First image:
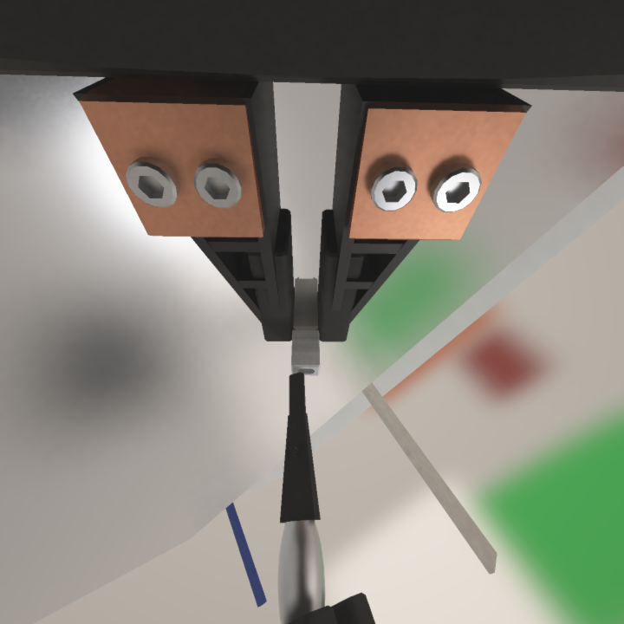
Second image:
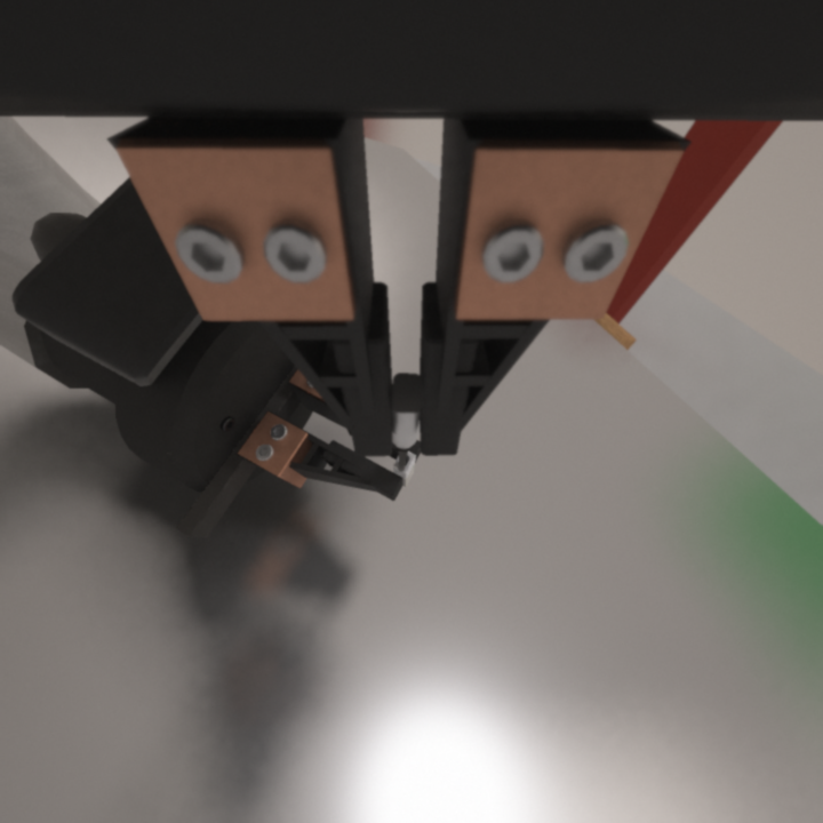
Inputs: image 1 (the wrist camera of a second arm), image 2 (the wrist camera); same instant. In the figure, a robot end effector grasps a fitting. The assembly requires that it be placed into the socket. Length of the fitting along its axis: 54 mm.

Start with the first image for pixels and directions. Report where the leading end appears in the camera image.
x=296, y=375
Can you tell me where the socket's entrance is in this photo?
x=305, y=371
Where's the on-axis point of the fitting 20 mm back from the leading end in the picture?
x=298, y=470
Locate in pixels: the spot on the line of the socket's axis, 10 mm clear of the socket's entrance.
x=305, y=413
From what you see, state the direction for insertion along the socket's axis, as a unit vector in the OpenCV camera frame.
[-0.01, -0.78, 0.63]
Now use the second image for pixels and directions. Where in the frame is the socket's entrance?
x=404, y=460
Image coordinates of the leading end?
x=401, y=466
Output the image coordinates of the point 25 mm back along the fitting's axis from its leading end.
x=403, y=442
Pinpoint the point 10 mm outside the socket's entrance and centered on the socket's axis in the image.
x=404, y=453
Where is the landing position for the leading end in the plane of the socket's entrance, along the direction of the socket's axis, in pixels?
x=401, y=466
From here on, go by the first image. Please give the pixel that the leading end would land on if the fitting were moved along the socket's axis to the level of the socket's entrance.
x=296, y=371
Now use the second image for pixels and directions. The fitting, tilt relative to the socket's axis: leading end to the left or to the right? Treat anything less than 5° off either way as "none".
none
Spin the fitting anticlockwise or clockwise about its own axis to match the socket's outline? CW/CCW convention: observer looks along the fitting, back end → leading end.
Clockwise
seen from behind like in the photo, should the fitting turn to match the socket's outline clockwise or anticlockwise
clockwise
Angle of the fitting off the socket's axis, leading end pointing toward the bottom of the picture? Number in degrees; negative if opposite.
2
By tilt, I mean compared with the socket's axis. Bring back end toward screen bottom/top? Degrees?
Toward screen bottom, 2°
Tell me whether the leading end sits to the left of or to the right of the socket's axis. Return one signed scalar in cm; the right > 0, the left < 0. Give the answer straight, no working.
-0.1
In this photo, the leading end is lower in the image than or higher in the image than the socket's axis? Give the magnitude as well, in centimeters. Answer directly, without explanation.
Lower, 0.2 cm
